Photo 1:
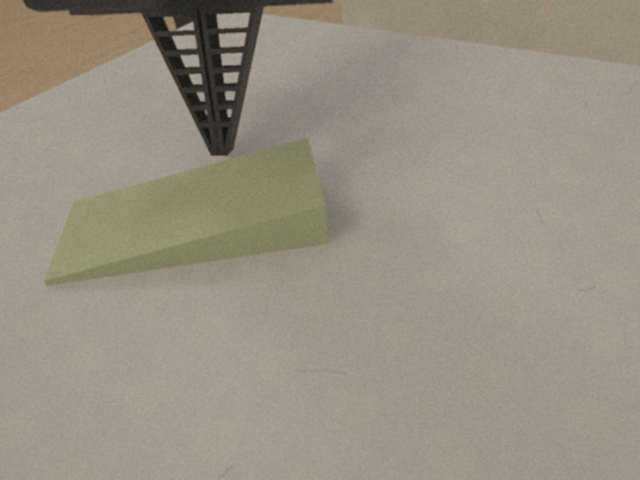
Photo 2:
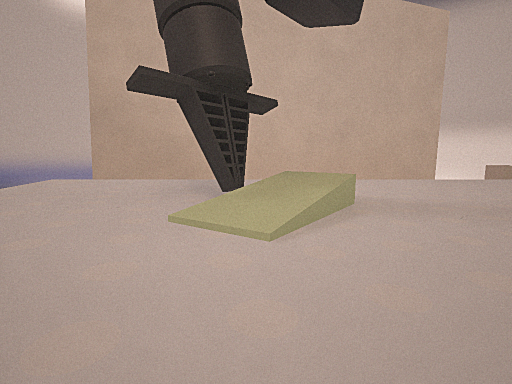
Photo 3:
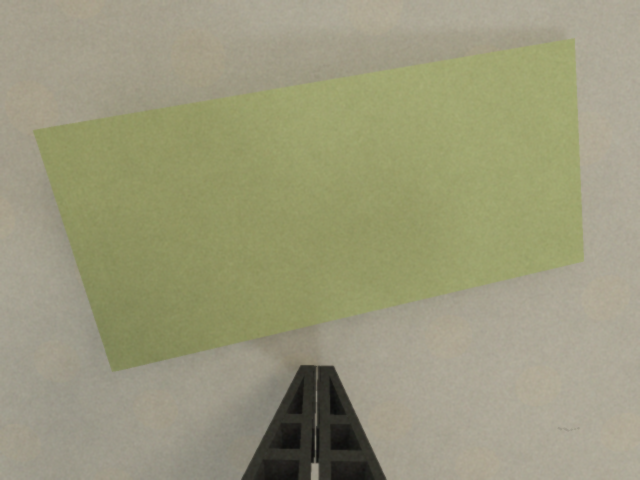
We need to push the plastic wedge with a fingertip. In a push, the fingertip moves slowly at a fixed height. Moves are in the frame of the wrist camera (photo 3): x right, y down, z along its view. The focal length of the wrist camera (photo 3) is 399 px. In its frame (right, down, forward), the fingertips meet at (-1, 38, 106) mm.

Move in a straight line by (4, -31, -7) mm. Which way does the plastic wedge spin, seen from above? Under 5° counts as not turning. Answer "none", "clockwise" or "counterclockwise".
counterclockwise

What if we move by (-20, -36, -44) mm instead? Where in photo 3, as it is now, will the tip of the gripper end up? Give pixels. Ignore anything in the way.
(185, 253)

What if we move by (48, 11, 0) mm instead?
(498, 426)

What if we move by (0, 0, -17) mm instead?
(316, 411)
